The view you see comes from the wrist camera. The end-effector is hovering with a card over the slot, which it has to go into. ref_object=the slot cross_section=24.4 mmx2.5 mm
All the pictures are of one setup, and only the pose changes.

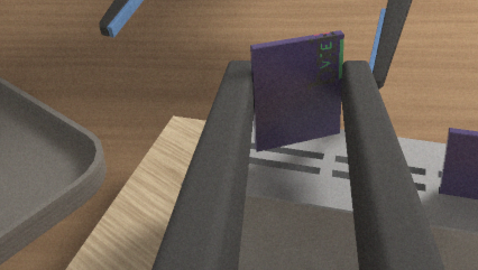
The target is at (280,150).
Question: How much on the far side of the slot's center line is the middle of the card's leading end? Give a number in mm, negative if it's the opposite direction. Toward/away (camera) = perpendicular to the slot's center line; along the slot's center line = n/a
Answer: -1.6
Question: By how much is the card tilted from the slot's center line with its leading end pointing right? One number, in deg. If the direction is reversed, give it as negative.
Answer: 0
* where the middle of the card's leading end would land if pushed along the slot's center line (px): (298,153)

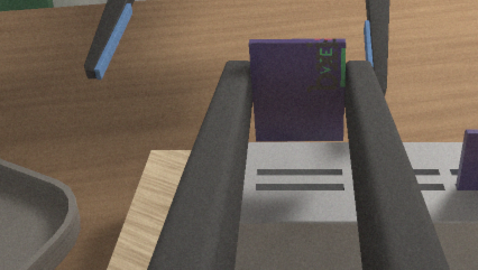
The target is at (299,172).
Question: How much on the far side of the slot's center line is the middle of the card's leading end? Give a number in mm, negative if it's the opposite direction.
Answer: 0.2
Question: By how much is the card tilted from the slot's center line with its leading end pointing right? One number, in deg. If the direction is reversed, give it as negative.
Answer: 1
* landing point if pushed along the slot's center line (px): (299,171)

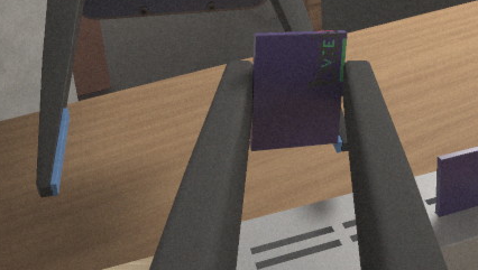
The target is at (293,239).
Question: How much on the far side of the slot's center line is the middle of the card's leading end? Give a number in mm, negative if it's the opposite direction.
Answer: 0.6
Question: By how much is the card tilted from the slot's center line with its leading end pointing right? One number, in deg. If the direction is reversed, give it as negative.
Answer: -6
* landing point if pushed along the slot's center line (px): (299,237)

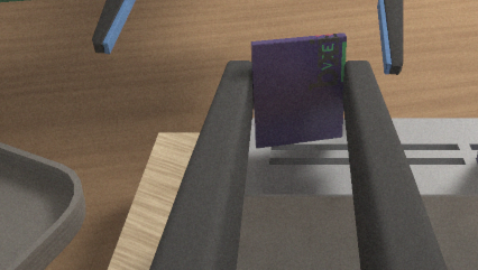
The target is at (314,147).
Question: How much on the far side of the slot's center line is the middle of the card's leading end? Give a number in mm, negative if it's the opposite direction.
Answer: -0.3
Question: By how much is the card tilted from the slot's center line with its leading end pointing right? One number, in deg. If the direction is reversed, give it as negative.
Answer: 0
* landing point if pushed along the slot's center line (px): (299,147)
